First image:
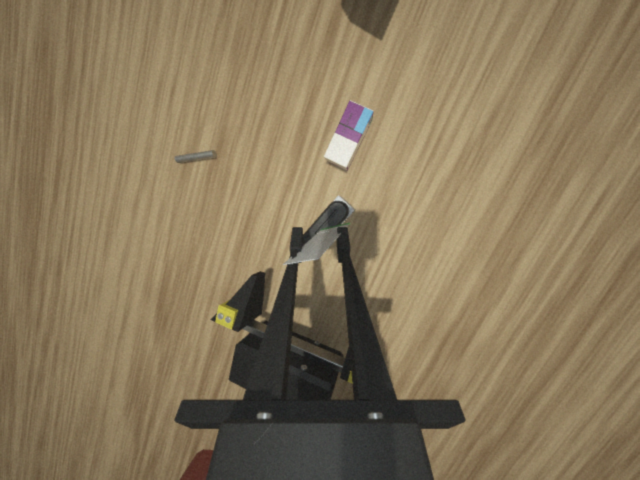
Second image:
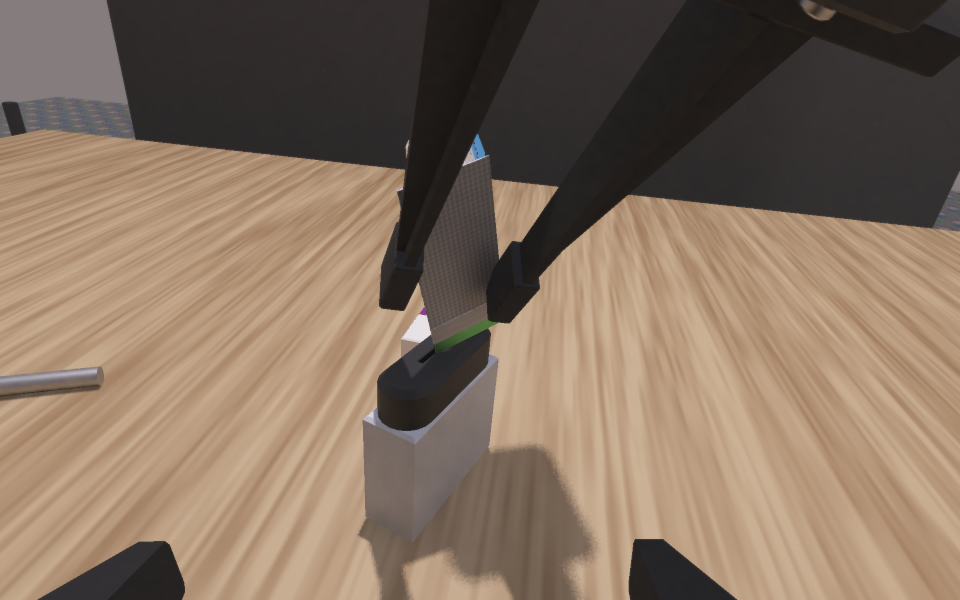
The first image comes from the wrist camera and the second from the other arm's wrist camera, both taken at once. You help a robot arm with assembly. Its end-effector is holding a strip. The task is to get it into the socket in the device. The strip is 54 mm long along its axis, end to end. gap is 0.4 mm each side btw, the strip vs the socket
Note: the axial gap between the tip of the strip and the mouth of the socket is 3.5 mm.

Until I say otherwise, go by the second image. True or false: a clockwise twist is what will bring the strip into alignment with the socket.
False
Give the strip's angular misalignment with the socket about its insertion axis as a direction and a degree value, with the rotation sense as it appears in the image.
clockwise 32 deg
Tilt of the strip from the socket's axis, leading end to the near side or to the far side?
Far side
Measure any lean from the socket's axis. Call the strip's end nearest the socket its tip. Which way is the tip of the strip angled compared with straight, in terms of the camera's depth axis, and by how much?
Away from the camera, 18°
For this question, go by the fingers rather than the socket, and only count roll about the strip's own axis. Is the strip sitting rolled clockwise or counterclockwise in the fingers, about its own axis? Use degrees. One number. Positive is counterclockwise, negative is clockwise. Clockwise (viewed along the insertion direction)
22
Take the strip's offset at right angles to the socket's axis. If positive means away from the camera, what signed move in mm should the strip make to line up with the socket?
+0.8 mm
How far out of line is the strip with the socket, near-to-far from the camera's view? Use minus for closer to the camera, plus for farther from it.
-0.8 mm
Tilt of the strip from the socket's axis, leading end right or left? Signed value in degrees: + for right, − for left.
10
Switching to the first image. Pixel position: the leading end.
(335, 226)
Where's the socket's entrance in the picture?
(326, 222)
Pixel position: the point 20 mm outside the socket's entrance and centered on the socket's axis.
(321, 224)
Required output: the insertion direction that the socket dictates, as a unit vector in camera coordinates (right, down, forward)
[0.18, -0.15, 0.97]
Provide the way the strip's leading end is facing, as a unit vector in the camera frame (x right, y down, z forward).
[0.40, -0.39, 0.83]
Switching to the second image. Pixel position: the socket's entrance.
(443, 342)
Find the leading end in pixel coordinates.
(471, 335)
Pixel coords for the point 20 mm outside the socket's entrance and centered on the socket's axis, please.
(446, 281)
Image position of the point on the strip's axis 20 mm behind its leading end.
(462, 285)
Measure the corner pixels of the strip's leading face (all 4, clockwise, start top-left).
(436, 351), (503, 318), (504, 320), (437, 353)
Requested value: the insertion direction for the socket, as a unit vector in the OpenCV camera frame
[-0.07, 0.89, 0.45]
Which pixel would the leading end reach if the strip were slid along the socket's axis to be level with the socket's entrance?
(470, 346)
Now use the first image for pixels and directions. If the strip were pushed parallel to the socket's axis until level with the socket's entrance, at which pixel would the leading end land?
(336, 225)
